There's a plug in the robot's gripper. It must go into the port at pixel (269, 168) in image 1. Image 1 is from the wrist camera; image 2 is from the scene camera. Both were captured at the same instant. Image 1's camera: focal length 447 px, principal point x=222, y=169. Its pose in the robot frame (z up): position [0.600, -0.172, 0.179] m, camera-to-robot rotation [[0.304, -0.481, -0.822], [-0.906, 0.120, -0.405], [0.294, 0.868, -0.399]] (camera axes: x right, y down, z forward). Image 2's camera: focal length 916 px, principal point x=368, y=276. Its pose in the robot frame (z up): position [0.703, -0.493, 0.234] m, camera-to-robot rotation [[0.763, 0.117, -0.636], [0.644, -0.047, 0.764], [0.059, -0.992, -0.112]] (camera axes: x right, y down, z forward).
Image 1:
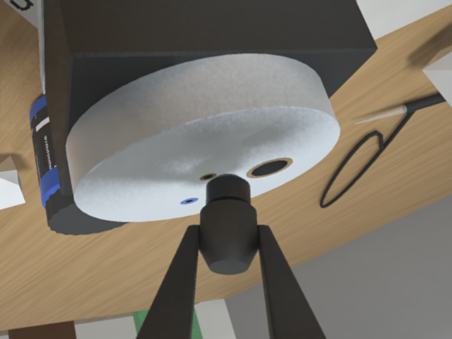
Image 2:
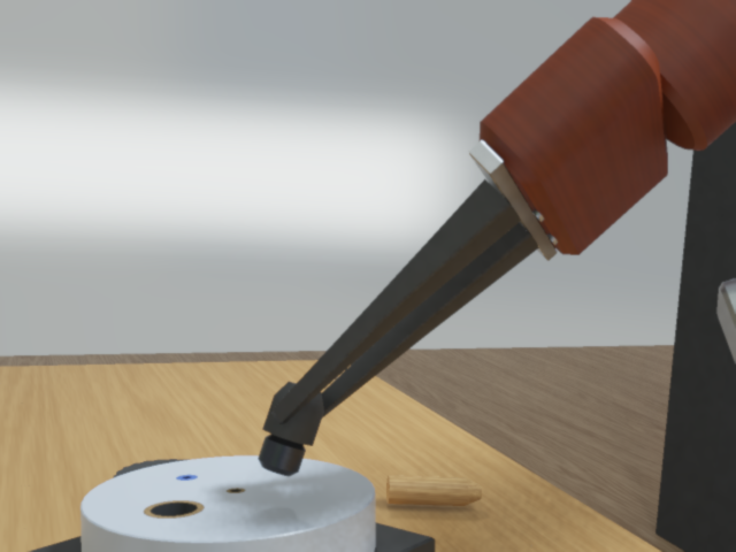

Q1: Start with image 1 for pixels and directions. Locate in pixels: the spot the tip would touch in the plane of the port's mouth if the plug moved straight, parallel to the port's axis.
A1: x=220, y=156
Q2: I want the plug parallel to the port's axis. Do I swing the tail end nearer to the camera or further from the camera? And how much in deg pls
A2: Further, 17.0°
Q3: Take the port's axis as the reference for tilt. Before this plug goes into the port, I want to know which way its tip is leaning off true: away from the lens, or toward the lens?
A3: Away from the lens
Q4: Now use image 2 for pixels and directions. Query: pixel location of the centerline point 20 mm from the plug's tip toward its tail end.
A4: x=292, y=422
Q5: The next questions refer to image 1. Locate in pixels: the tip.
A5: x=228, y=182
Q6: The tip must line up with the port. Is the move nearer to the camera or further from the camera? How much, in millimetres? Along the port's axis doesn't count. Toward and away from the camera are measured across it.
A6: Further, 35.1 mm
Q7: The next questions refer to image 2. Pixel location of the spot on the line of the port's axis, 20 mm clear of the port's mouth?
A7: x=173, y=457
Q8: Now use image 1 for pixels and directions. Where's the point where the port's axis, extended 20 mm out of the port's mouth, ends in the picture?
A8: x=282, y=208
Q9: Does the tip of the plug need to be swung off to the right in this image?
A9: No.
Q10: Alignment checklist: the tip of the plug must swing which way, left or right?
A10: left
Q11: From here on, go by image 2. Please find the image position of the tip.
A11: x=276, y=471
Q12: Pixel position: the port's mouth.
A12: x=174, y=509
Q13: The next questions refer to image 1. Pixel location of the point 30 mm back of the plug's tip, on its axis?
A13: x=228, y=254
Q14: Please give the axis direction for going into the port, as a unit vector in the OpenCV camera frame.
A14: [-0.27, -0.91, 0.32]
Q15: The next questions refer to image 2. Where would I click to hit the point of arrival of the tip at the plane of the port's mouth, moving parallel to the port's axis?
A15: x=276, y=499
